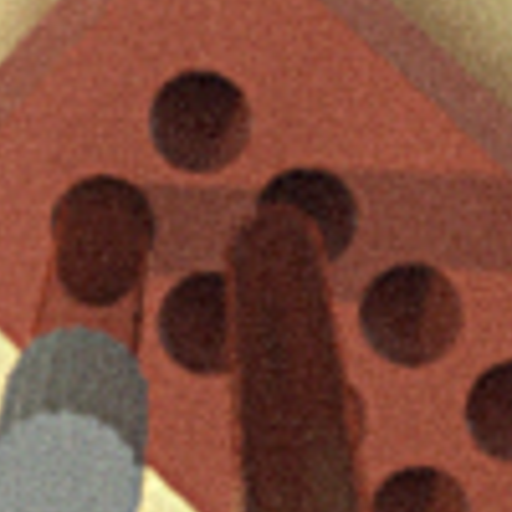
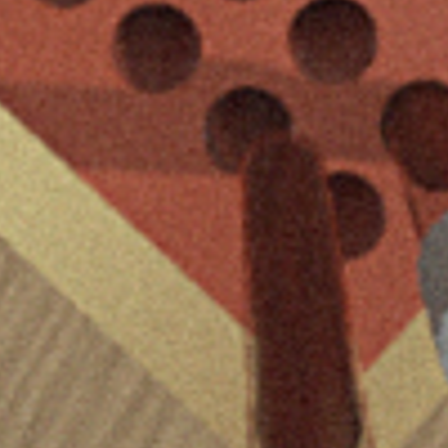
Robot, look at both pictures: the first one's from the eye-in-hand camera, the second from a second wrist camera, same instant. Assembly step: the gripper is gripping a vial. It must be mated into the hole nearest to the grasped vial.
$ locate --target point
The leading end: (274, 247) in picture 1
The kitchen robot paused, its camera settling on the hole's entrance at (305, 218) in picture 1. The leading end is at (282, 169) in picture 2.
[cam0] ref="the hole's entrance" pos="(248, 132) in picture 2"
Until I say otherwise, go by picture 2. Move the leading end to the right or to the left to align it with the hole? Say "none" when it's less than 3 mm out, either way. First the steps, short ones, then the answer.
Leading end at (282, 169), hole at (248, 132)
Gap along the axis ≈ 8.9 mm
Pushed straight in, it lands at (279, 138)
Its miss has a component of 30.5 px to the right
Scale that way ≈ 6.91 px/mm
Offset = 30.5 / 6.91 = 4.4 mm
Final answer: left

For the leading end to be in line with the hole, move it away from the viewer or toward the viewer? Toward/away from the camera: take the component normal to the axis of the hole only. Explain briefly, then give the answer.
Picture 2: leading end at (282, 169), hole at (248, 132)
Picture 1: leading end at (274, 247), hole at (305, 218)
Let g be the gap along the axis, d the offset away from picture 2's camera, and s the offset to the right in picture 2
s ≈ 4.4 mm
In picture 2 it looks 4.8 mm out along the axis: 0.43 g + 0.9 d - 0.03 s = 4.8
In picture 1 it looks 2.6 mm out along the axis: 0.45 g - 0.89 d - 0.08 s = 2.6
Solving: g = 8.9 mm, d = 1.2 mm
Final answer: toward
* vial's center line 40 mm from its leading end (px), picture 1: (298, 482)
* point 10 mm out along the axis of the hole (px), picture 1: (312, 259)
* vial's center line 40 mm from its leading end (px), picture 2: (303, 374)
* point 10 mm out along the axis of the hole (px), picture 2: (250, 167)
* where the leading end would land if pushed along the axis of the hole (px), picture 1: (270, 211)
